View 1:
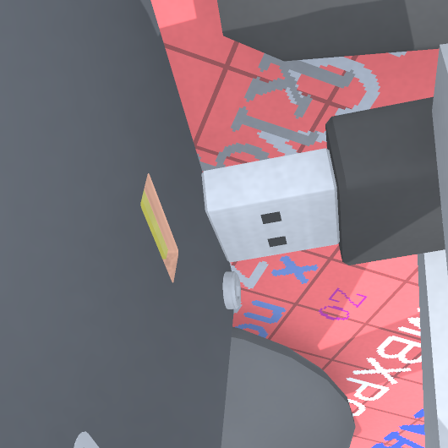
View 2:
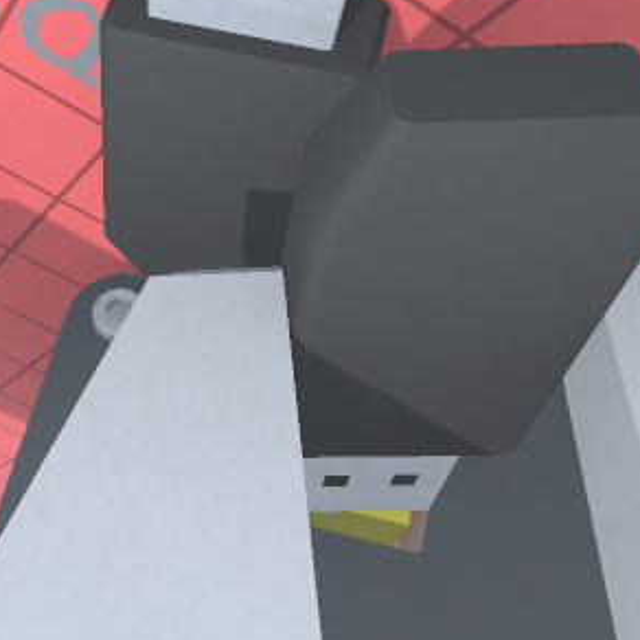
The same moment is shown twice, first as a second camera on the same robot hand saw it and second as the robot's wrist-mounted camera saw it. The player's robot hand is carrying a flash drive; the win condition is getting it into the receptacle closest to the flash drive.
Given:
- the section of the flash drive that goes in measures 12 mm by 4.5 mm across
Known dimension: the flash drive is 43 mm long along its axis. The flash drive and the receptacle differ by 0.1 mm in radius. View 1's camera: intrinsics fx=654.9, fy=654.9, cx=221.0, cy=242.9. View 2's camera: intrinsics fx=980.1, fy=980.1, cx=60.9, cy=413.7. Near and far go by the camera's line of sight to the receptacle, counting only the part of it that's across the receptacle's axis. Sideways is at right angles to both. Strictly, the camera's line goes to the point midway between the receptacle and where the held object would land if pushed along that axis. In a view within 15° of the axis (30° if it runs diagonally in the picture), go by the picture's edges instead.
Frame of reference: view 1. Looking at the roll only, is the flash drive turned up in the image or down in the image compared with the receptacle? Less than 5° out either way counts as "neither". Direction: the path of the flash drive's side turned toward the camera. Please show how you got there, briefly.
Across its tip, its midline runs from (213, 200) to (217, 240)
Matched to the receptacle, that would run from (214, 204) to (216, 236)
So it's rolled about 17° down in the image
Answer: Down
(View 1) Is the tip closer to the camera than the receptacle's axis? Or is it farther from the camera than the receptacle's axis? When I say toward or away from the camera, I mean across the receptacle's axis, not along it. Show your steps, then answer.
View 1: tip at (215, 220), receptacle at (161, 230)
View 2: tip at (352, 488), receptacle at (355, 511)
Let g be the gap along the axis, d the offset away from view 1's camera, and s the offset downward in view 1
s ≈ -0.6 mm
In view 1 it looks 5.5 mm out along the axis: 0.95 g + 0.3 d = 5.5
In view 2 it looks 1.6 mm out along the axis: 0.36 g + 0.8 d - 0.49 s = 1.6
Solving: g = 6.1 mm, d = -1.1 mm
Answer: Closer
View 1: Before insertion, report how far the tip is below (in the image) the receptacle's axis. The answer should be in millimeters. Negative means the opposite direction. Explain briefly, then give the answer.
Tip at (215, 220), receptacle at (161, 230)
Gap along the axis ≈ 6.1 mm
Pushed straight in, it lands at (157, 224)
Its miss has a component of 6.1 px up in the image
Scale that way ≈ 9.7 px/mm
Offset = 6.1 / 9.7 = 0.6 mm
Answer: -0.6
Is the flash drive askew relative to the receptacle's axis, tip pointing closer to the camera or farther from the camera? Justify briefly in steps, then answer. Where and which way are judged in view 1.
Tip at (215, 220)
20 mm back along its center line: (417, 184)
If it were straight, that would be at (422, 204)
The difference has a component of 1.8 px farther from the camera
At about 0.98 px/mm, that's 1.8 / 0.98 = 1.8 mm
Its tail end leans asin(1.8 / 20) = 5° that way, so its tip points closer to the camera
Answer: Closer
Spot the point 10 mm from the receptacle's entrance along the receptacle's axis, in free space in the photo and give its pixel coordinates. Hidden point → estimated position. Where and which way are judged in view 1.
(256, 223)
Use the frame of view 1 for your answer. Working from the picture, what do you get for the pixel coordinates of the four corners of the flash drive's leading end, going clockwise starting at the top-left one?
(200, 170), (223, 226), (228, 263), (204, 211)
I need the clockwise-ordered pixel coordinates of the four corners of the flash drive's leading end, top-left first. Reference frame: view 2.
(278, 466), (420, 464), (429, 511), (283, 512)
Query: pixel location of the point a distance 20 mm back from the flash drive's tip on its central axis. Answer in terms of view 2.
(407, 352)
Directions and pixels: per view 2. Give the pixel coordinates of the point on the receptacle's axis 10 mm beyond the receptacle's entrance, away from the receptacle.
(376, 472)
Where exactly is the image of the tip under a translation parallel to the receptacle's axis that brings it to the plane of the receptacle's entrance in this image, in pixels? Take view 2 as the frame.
(341, 511)
